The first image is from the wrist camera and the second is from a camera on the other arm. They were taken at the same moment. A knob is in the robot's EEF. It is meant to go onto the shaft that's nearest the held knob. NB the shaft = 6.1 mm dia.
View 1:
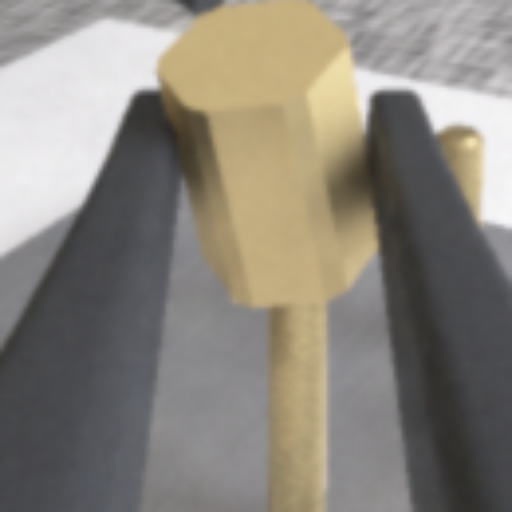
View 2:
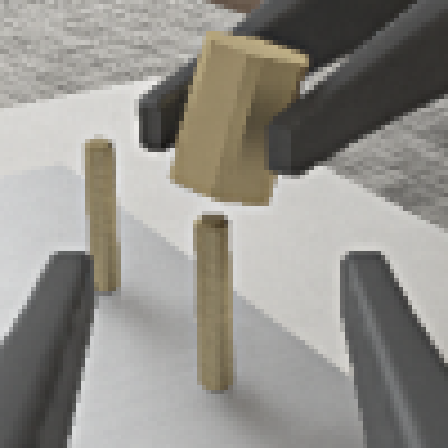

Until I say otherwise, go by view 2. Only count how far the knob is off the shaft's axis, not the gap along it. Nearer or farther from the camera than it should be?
farther
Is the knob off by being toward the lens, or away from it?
Away from the lens, 1.7 mm.
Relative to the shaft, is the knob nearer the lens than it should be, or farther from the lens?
Farther
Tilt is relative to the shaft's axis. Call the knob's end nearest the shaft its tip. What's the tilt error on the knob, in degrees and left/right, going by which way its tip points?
16° left
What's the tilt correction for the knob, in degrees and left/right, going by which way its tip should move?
16° right
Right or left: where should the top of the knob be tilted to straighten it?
left
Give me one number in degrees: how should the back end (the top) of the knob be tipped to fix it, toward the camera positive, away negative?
+8°
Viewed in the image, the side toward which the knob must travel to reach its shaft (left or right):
Left
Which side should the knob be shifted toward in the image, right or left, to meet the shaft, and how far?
Left, 1.3 mm
